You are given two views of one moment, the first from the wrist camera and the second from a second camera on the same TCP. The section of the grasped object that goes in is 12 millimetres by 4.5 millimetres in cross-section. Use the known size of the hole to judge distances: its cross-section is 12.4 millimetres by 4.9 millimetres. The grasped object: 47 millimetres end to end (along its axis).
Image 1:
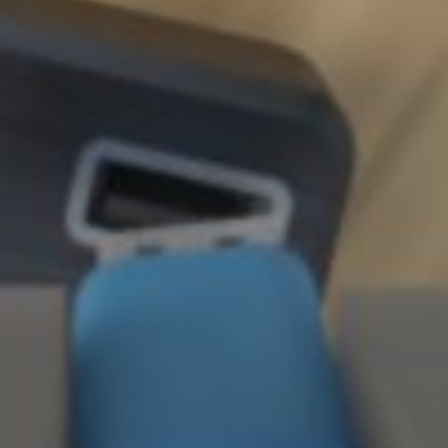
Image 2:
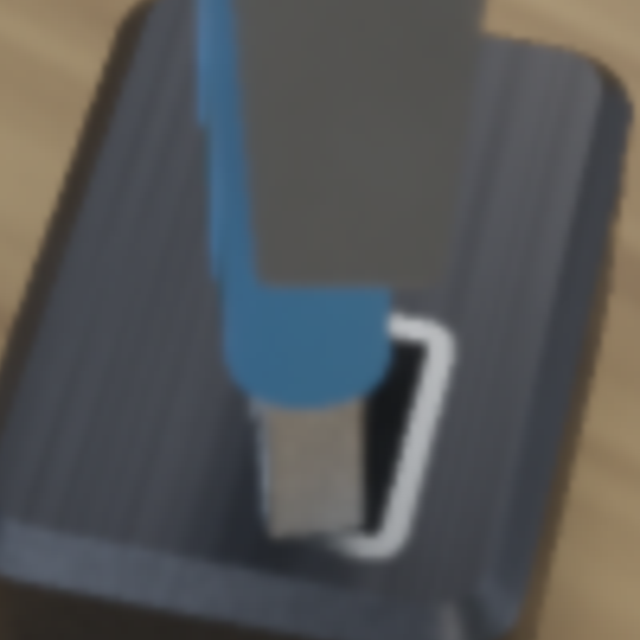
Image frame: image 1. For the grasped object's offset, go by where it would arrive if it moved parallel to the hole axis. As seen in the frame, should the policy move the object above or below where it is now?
Above
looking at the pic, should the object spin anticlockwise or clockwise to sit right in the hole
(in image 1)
clockwise
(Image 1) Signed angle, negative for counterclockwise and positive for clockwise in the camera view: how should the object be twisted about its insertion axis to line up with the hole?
19.8°
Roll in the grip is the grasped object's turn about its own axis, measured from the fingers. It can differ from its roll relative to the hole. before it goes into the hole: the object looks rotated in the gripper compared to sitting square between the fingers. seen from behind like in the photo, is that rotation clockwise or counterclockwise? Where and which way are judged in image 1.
counterclockwise
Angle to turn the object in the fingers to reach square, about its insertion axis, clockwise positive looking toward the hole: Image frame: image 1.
+6.4°
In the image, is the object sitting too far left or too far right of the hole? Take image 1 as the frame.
Right
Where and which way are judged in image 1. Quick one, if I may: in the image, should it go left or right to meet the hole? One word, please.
left
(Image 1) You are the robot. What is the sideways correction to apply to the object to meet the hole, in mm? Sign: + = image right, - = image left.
-0.8 mm
